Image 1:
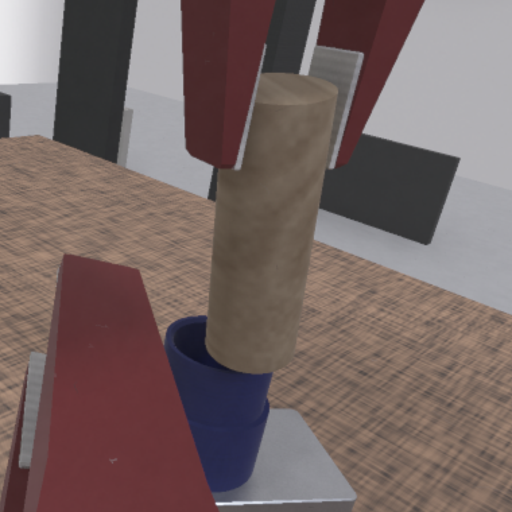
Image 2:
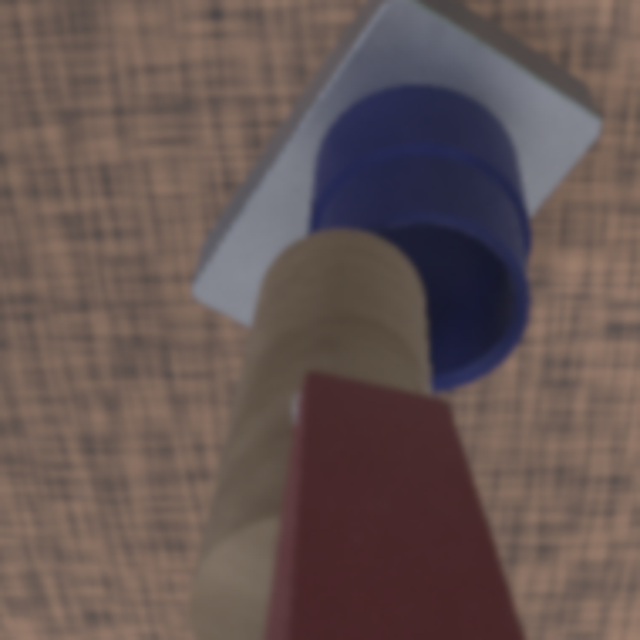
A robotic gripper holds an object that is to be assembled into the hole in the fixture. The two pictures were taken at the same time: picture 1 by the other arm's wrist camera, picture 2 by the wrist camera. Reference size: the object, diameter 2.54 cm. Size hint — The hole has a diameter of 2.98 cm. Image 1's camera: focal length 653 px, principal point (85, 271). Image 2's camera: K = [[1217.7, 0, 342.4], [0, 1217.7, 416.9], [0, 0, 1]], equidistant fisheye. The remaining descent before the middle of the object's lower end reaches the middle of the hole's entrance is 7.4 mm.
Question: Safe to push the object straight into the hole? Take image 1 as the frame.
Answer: No. Tilt the object's tail end 6 deg right and 9 deg away from the camera, pivoting on its leading end. Shift the object 8.3 mm left and 10.8 mm away from the camera. Then slide it straight in.
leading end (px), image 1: (249, 345)
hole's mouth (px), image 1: (221, 342)
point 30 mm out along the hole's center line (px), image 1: (240, 255)
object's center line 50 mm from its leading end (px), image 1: (268, 188)
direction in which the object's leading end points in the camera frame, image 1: [0.04, 0.85, 0.53]
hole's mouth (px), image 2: (422, 307)
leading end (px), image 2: (340, 307)
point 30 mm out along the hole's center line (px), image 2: (426, 430)
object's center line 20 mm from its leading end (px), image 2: (336, 366)
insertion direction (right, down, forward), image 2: [0.03, -0.64, 0.77]
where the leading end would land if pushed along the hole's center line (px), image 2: (342, 280)
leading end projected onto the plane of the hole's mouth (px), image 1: (244, 366)
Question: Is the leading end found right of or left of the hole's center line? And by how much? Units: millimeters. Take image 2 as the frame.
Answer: left, 12.6 mm
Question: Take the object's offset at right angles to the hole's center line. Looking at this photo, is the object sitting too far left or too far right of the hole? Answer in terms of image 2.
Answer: It's sitting too far left.
